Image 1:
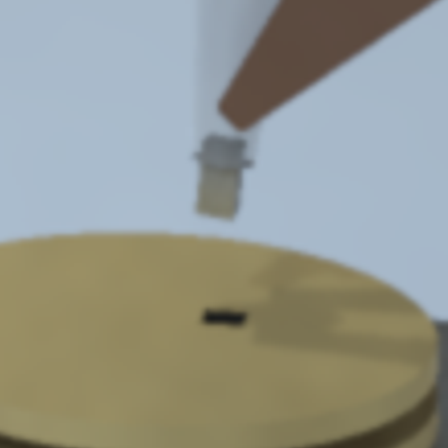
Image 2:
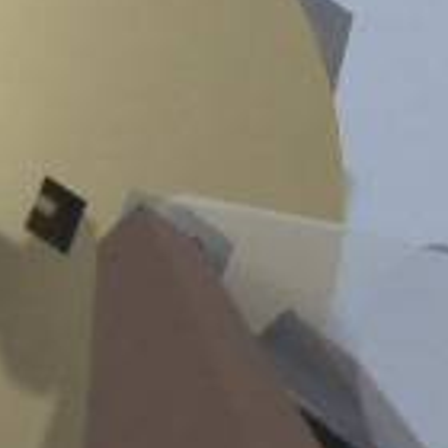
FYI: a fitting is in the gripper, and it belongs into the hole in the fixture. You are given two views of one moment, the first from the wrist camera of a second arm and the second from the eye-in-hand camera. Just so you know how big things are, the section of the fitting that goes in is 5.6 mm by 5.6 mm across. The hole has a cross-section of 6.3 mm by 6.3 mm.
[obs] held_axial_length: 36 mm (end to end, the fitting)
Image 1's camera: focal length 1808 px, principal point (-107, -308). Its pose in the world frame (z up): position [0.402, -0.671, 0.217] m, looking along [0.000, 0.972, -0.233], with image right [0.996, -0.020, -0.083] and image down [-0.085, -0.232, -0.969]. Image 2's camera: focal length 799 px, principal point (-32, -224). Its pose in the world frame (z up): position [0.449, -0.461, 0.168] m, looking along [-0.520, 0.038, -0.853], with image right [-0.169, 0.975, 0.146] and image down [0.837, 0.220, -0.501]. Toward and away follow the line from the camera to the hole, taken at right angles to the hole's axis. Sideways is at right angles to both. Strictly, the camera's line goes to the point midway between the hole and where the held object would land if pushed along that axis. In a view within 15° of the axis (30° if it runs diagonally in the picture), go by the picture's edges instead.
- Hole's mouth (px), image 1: (223, 317)
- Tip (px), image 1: (217, 213)
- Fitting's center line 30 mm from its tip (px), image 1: (238, 10)
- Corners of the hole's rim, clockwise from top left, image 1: (205, 308), (247, 312), (243, 327), (199, 323)
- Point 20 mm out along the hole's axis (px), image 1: (222, 181)
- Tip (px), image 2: (139, 227)
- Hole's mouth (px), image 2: (56, 214)
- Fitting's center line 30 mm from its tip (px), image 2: (364, 331)
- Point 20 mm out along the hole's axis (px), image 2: (149, 235)
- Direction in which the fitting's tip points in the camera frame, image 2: [-0.32, 0.28, 0.91]
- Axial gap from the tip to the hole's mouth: 15 mm
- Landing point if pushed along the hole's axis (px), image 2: (72, 213)
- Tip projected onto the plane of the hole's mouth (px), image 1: (218, 313)
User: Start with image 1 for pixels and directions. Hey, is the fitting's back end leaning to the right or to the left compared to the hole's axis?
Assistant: Right
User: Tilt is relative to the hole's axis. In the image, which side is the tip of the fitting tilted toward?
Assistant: Left
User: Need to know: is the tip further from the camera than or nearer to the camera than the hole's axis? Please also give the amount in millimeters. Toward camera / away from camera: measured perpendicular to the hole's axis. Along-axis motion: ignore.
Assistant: Further, 2 mm
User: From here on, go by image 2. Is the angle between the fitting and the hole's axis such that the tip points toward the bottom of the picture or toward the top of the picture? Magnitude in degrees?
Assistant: Up, 6 deg
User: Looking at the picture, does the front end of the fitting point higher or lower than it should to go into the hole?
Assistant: higher
